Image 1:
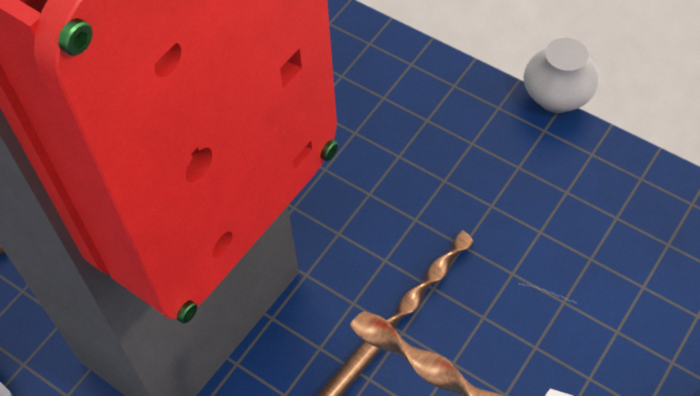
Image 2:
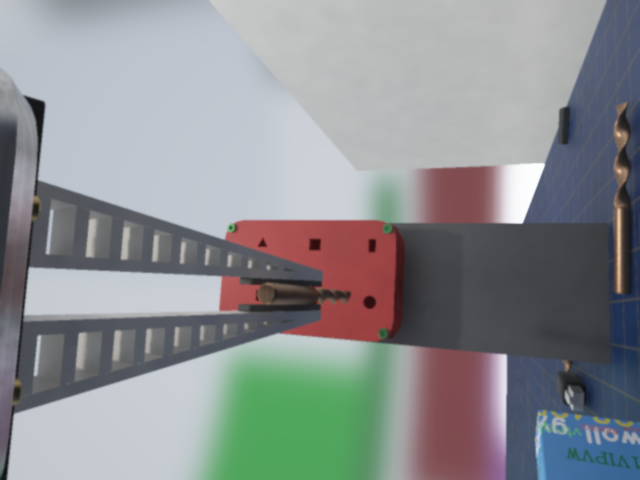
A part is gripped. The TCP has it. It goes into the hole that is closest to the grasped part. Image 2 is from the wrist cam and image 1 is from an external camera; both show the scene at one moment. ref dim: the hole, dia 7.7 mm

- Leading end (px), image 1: [357, 318]
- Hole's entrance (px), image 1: [222, 244]
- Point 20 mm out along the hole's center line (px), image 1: [285, 285]
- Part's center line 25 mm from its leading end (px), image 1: [446, 376]
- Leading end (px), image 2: [346, 297]
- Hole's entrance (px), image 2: [369, 302]
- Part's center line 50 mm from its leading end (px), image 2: [311, 295]
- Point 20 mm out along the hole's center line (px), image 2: [360, 302]
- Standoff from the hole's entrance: 0.040 m
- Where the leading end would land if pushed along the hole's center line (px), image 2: [366, 298]
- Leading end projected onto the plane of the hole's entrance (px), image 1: [227, 234]
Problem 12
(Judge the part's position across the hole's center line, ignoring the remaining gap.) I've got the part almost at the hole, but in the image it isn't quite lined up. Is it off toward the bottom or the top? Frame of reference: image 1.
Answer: top
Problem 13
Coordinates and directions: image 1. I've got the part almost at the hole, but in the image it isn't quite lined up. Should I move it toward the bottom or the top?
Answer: bottom
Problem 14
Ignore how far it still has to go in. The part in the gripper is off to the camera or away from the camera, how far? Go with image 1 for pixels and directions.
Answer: To the camera, 1 mm.
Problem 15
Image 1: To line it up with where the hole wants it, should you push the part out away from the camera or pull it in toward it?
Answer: Push out
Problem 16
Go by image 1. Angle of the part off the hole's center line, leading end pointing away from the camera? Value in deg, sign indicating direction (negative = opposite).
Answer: 0.0
